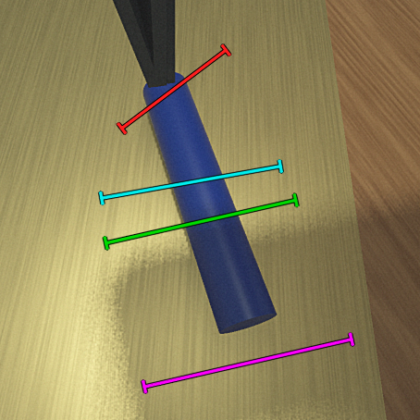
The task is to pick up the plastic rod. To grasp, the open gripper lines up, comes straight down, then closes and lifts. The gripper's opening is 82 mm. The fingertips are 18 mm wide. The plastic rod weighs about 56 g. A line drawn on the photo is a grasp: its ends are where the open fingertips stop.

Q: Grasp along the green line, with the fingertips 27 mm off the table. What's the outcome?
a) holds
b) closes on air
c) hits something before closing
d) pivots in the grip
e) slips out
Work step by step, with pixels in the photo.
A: Open fingertips: (106, 243) and (295, 200)
Way in: clear.
Between the pads: nothing. They close 3 mm short of it.
Answer: b
